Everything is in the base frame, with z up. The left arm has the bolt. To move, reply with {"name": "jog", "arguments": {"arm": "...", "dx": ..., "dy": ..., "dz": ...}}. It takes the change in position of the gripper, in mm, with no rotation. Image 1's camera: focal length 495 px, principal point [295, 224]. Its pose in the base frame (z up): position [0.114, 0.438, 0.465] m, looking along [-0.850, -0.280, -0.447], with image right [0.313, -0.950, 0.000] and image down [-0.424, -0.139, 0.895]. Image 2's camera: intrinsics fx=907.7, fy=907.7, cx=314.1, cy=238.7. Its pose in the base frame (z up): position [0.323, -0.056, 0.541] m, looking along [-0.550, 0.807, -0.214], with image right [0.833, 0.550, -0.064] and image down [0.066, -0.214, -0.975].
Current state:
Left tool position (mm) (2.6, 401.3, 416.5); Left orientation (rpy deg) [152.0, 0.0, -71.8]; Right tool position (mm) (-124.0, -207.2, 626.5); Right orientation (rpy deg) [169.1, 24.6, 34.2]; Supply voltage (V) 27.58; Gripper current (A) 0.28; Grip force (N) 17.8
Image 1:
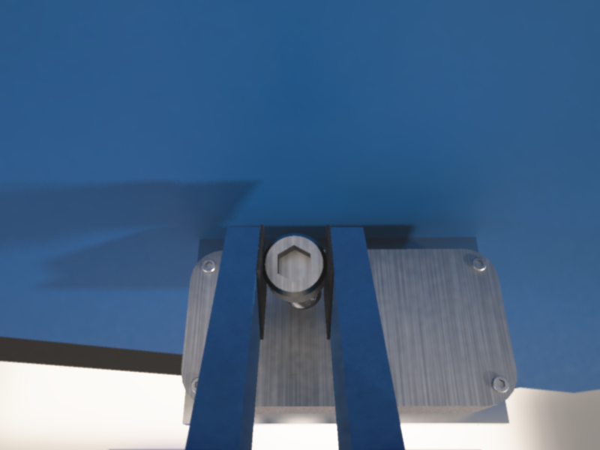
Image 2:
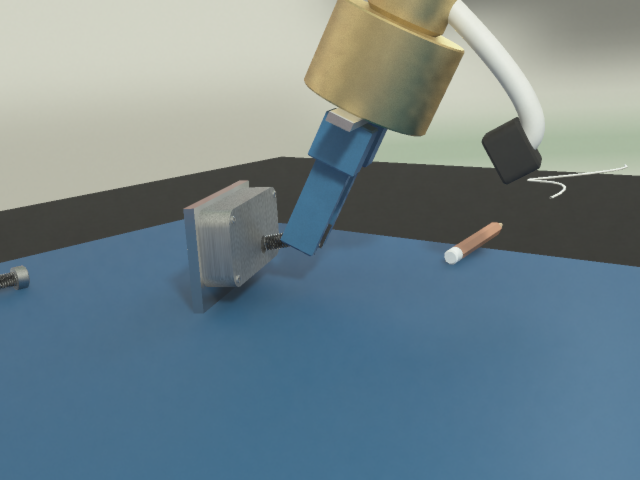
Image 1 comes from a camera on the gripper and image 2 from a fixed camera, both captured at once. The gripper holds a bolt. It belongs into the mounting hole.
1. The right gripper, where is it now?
(-124.0, -207.2, 626.5)

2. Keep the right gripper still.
{"name": "jog", "arguments": {"arm": "right", "dx": 0.0, "dy": 0.0, "dz": 0.0}}
